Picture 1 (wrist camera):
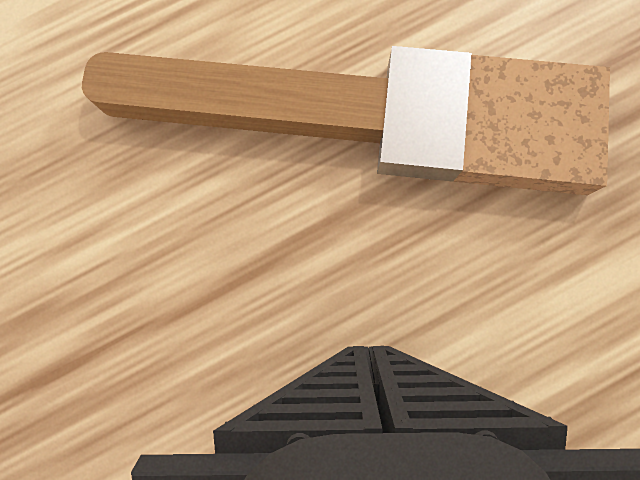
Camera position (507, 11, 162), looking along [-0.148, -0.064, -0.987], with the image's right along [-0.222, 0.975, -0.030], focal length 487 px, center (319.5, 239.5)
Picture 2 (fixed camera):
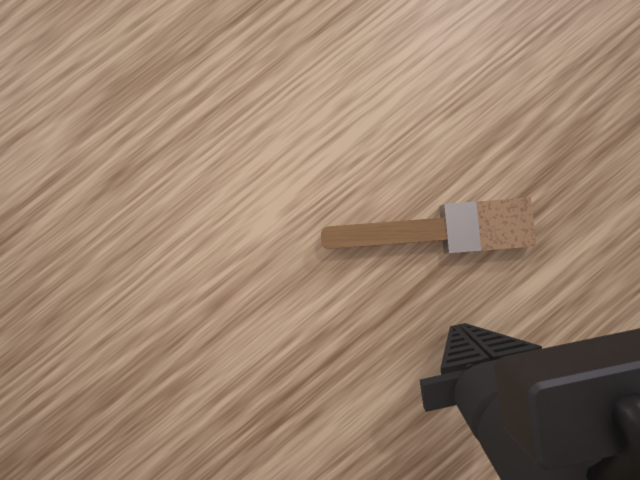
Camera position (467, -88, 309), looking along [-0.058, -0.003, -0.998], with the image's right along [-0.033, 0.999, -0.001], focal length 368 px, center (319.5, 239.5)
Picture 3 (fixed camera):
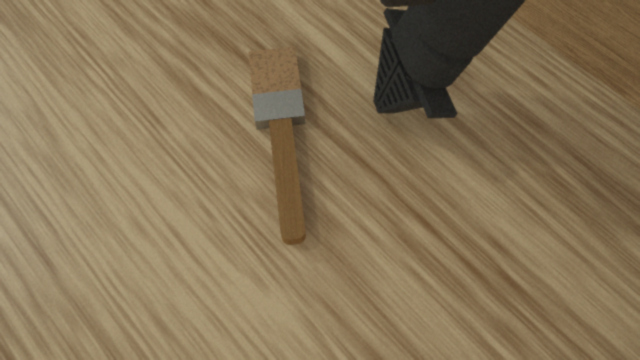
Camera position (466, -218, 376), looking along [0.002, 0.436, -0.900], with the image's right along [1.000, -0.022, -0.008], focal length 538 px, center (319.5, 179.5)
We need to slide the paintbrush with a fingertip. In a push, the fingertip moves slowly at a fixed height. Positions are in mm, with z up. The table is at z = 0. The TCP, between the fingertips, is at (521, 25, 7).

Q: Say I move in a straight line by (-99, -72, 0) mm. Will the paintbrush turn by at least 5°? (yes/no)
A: yes
